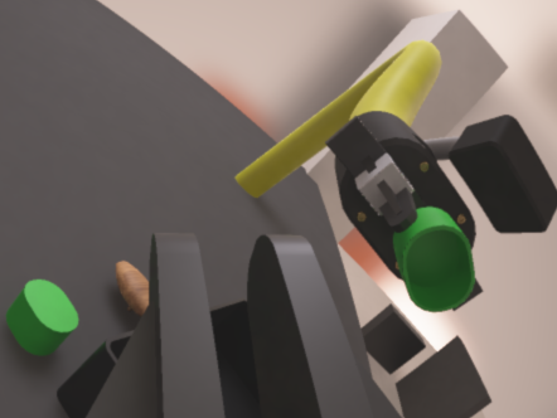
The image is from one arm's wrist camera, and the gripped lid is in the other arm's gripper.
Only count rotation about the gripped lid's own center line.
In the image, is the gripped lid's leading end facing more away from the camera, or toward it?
toward
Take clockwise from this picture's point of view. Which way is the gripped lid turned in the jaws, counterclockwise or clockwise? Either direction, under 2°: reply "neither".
clockwise
